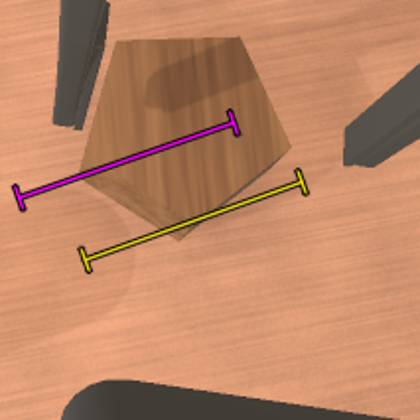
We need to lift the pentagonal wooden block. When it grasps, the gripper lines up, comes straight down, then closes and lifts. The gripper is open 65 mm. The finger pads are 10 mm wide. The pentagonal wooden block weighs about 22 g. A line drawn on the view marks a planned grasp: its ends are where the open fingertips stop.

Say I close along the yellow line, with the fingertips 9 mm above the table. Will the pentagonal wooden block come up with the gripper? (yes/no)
no
